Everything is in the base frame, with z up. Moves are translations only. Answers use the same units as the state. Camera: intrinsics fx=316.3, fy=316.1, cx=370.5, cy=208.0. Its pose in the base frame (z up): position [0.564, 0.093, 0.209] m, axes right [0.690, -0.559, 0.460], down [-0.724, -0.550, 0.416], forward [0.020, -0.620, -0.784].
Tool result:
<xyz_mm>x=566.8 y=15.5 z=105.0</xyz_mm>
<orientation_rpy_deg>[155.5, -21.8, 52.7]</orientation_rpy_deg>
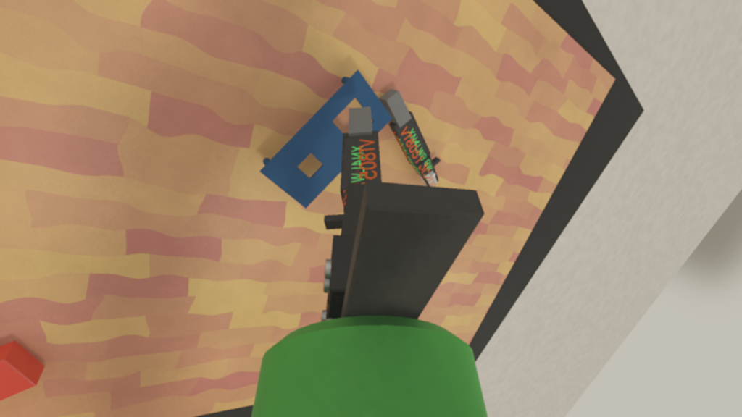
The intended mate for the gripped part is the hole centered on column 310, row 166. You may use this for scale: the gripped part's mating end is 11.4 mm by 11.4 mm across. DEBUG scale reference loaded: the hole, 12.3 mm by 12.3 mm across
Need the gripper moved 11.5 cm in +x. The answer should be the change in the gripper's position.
x=115.0 y=0.0 z=0.0
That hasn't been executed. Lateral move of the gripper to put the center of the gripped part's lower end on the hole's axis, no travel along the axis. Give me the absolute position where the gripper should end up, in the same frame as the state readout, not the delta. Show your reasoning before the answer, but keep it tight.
Now at x=566.8 y=15.5 z=105.0
Move by x=-38.8 y=-13.3 z=0.0
x: 566.8 - 38.8 = 528.0
y: 15.5 - 13.3 = 2.2
z: 105.0 + 0.0 = 105.0
So: x=528.0 y=2.2 z=105.0
